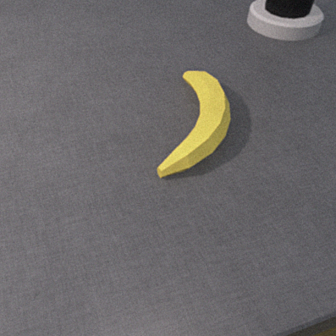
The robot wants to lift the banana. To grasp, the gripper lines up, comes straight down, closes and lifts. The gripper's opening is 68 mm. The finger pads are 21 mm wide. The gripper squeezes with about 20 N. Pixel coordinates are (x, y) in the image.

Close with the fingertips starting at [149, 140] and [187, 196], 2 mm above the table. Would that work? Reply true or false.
true
